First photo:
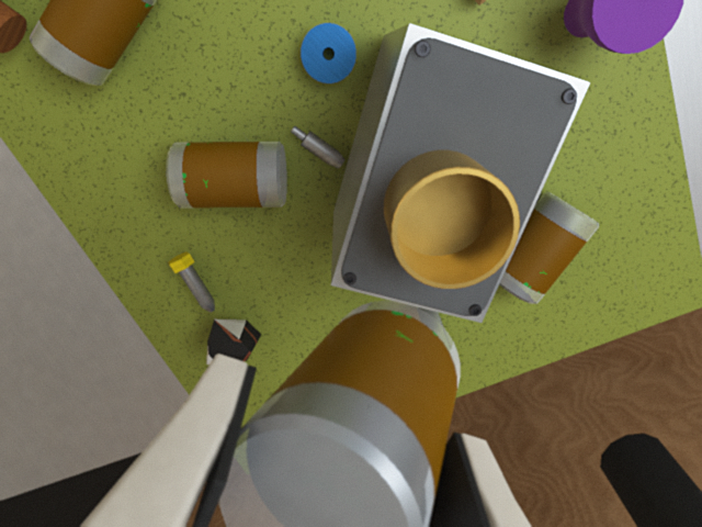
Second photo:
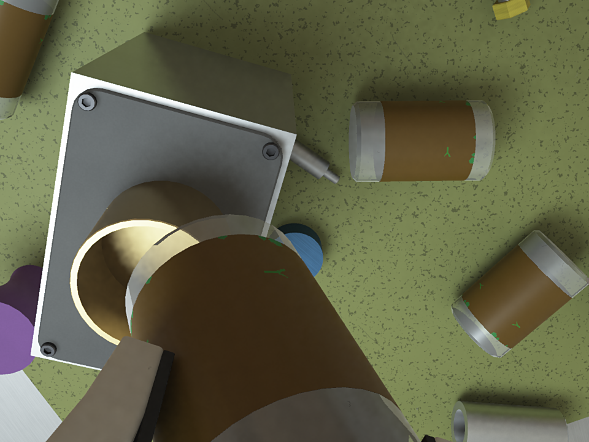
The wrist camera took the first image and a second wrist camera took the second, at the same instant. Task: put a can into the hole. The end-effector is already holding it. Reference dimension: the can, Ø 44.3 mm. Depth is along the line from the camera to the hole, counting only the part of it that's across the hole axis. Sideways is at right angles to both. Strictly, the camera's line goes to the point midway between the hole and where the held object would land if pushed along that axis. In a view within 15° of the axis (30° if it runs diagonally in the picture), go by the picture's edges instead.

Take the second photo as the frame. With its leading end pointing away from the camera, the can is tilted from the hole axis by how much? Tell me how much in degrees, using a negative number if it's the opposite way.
-2

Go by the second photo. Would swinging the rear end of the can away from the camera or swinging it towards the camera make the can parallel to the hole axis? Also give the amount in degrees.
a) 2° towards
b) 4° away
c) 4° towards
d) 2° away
a

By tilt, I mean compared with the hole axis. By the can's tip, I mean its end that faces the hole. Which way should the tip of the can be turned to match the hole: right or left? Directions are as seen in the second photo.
Right

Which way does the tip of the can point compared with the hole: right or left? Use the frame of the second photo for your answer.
Left

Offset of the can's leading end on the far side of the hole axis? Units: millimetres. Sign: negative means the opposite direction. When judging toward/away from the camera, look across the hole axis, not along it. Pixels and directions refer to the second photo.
-36.4

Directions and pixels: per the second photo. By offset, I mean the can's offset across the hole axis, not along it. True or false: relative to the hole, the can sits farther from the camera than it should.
False

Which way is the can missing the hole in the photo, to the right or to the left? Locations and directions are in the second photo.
It's missing it to the right.

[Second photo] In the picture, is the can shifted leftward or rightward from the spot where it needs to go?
It's shifted rightward.
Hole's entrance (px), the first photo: (455, 231)
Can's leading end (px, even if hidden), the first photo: (393, 361)
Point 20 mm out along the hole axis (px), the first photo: (467, 249)
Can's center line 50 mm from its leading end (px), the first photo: (346, 451)
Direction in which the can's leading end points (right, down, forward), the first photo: [0.31, -0.24, 0.92]
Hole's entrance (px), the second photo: (147, 289)
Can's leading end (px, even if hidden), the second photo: (215, 287)
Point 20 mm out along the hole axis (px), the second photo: (134, 321)
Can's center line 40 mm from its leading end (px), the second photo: (264, 405)
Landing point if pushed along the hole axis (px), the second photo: (229, 212)
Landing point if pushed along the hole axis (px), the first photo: (381, 294)

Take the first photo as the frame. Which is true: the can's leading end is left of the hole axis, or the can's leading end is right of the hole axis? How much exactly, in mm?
Left, 37.7 mm

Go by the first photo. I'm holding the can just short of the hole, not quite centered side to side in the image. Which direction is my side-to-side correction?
Rightward.
